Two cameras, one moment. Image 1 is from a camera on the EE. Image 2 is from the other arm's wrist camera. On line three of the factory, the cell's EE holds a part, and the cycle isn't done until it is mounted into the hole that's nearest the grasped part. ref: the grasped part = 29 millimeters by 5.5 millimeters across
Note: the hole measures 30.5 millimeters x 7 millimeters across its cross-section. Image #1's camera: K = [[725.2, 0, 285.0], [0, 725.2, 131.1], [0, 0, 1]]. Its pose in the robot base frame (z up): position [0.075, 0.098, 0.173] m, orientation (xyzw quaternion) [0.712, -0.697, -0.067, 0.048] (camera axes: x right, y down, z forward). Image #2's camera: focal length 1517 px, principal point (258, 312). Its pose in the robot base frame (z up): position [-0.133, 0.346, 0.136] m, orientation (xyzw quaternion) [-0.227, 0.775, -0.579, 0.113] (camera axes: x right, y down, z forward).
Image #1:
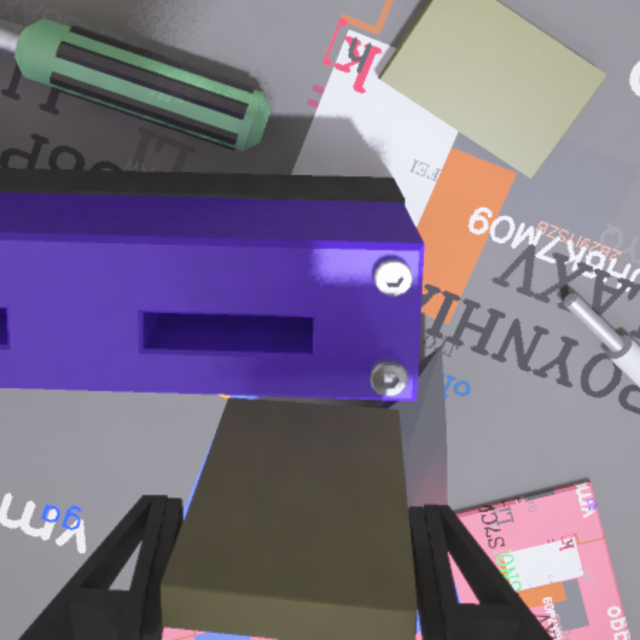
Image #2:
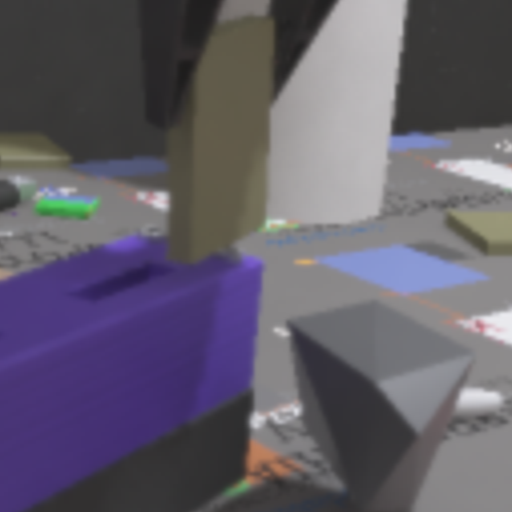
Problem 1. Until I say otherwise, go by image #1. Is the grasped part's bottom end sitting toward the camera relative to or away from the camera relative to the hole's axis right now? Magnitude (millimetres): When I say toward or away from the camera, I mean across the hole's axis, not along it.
10.2 mm away
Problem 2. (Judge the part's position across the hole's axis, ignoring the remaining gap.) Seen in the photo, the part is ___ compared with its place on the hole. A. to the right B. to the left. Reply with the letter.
A
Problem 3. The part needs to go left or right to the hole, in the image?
Left
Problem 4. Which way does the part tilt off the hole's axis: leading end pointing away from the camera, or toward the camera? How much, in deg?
1° away
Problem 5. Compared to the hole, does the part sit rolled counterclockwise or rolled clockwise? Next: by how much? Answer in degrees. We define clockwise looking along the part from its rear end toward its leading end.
0°
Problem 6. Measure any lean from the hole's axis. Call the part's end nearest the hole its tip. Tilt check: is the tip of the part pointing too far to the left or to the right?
right
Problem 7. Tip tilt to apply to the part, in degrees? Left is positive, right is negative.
+5°
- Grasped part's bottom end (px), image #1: (312, 417)
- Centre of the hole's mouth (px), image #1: (227, 334)
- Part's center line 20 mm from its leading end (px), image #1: (302, 492)
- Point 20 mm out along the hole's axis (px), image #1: (213, 392)
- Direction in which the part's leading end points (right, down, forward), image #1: [0.11, -0.14, 0.98]
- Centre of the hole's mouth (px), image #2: (123, 279)
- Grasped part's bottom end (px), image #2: (217, 243)
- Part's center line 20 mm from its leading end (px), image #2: (220, 144)
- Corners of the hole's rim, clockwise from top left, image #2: (61, 292), (151, 260), (180, 267), (92, 300)
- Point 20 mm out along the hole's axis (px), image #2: (130, 178)
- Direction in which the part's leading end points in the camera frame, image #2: [-0.04, 0.93, 0.36]
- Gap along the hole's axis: 6.7 mm
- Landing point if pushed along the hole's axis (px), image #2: (215, 275)
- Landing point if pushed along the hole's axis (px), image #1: (311, 397)
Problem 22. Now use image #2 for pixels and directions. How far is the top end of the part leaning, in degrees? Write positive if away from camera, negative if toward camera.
-3°
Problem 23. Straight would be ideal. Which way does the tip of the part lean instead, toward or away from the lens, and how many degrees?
Away from the lens, 3°
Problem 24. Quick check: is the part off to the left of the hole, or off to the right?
It's off to the right.
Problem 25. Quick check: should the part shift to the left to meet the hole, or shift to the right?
It should shift to the left.
